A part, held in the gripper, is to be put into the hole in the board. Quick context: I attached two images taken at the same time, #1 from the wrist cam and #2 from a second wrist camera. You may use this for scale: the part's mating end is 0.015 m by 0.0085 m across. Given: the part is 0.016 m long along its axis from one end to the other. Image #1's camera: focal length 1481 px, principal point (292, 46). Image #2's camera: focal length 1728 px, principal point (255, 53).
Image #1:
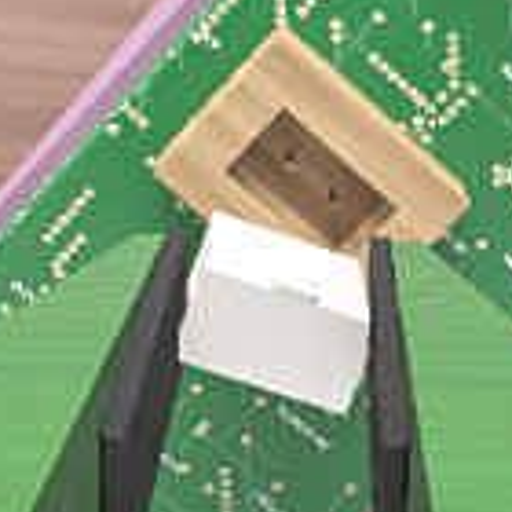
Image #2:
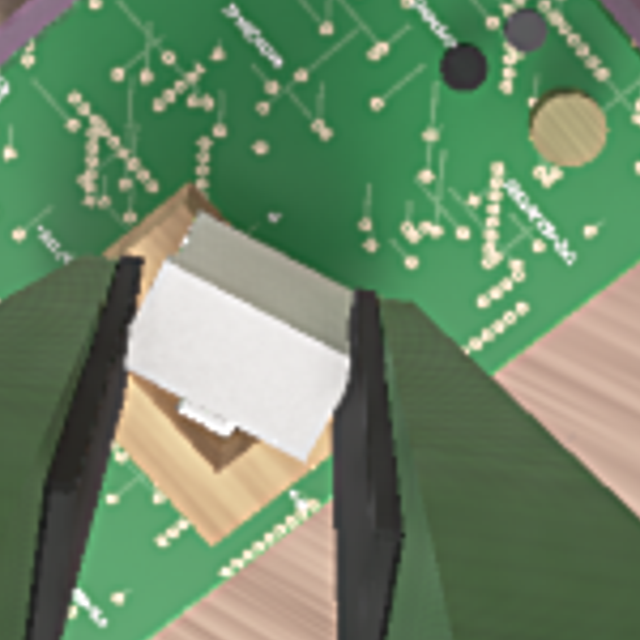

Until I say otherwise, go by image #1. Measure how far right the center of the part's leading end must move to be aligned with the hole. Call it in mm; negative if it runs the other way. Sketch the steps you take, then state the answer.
Leading end at (271, 274), hole at (311, 190)
Gap along the axis ≈ 0.5 mm
Pushed straight in, it lands at (271, 272)
Its miss has a component of 36.6 px left
Scale that way ≈ 10.1 px/mm
Offset = 36.6 / 10.1 = 3.6 mm
Final answer: 3.6
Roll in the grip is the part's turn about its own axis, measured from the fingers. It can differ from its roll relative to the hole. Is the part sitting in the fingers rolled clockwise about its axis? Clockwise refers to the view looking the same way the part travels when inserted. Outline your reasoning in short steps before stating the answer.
Across its leading end, its midline runs from (200, 250) to (341, 297)
Square in the fingers, that would run from (195, 273) to (346, 274)
So it's rolled about 19° clockwise
Final answer: yes
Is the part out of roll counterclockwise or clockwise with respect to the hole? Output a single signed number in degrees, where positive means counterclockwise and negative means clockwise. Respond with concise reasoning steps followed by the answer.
Across its leading end, its midline runs from (200, 250) to (341, 297)
Matched to the hole, that would run from (214, 226) to (327, 320)
So it's rolled about 22° counterclockwise
Final answer: 22
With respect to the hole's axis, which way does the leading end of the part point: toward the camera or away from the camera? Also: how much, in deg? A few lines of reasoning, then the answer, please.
Leading end at (271, 274)
10 mm back along its center line: (273, 313)
If it were straight, that would be at (268, 312)
The difference has a component of 0.9 px away from the camera
At about 10.15 px/mm, that's 0.9 / 10.15 = 0.1 mm
Its rear end leans asin(0.1 / 10) = 1° that way, so its leading end points toward the camera
Final answer: toward, 1 degree
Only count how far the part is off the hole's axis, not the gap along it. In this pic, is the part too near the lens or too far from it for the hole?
Too far
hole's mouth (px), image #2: (198, 379)
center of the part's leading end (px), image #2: (255, 293)
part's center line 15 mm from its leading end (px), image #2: (237, 355)
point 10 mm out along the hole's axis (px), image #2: (188, 426)
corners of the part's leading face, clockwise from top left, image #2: (200, 210), (357, 293), (310, 376), (155, 294)
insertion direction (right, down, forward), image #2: [0.05, -0.20, 0.98]
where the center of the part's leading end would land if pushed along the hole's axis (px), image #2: (256, 291)
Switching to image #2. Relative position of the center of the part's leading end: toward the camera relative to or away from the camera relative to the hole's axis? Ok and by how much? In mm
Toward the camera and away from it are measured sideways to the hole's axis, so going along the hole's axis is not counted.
toward, 8.7 mm
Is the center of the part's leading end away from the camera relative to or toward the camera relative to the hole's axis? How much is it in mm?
toward, 8.7 mm
